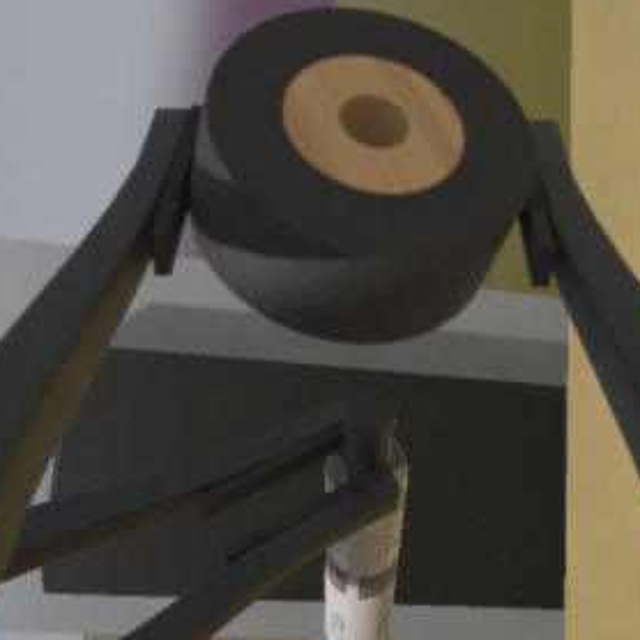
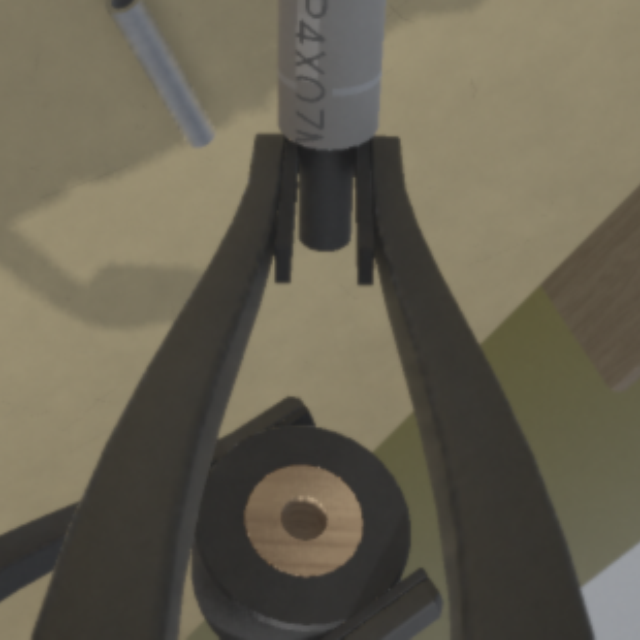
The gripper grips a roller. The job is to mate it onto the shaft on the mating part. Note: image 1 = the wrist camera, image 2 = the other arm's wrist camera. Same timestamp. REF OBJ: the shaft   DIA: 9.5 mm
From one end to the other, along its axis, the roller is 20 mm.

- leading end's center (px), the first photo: [342, 213]
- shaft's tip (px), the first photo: [370, 407]
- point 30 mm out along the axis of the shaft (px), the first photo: [376, 317]
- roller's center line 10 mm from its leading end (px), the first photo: [357, 169]
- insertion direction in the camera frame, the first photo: [-0.02, 0.70, 0.72]
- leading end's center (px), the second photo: [304, 517]
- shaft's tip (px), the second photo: [324, 236]
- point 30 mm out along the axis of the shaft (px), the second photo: [321, 361]
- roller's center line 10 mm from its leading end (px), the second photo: [299, 541]
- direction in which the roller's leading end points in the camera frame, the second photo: [0.12, -0.75, -0.65]
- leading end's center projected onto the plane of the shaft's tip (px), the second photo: [309, 264]
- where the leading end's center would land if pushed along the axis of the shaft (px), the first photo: [337, 437]

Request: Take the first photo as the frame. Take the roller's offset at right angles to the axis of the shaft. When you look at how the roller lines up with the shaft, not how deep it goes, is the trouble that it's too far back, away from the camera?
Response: No

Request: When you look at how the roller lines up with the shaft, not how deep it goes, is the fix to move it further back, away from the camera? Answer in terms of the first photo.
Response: Yes

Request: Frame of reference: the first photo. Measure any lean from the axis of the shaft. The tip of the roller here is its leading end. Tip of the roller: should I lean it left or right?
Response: Right.

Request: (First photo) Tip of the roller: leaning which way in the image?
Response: Left
